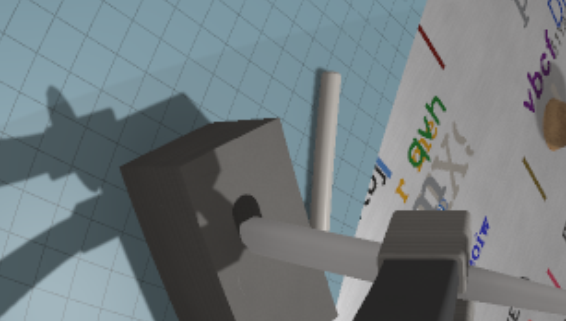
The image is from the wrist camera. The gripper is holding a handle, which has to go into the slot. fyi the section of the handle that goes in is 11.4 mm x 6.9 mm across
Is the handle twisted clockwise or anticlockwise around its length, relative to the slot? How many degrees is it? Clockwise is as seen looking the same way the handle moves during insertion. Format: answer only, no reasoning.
2 deg anticlockwise
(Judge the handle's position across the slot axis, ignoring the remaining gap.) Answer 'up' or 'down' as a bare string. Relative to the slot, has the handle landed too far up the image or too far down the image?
down
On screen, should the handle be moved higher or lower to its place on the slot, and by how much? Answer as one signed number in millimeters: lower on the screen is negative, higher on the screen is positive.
+4.2 mm
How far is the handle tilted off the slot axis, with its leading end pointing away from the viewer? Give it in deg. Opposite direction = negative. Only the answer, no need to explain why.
-10
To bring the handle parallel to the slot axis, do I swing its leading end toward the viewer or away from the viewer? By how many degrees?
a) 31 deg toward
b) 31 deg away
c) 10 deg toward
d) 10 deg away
d
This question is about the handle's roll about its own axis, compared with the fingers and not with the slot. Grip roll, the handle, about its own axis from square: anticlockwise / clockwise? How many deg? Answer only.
2 deg anticlockwise
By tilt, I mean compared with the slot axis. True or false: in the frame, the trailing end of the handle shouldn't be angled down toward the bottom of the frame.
True
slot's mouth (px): [248, 218]
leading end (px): [245, 232]
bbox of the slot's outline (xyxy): [232, 194, 263, 242]
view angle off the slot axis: 39 deg
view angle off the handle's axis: 49 deg
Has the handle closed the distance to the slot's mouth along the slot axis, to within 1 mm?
yes
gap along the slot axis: 0.8 mm
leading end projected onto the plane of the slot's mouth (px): [243, 232]
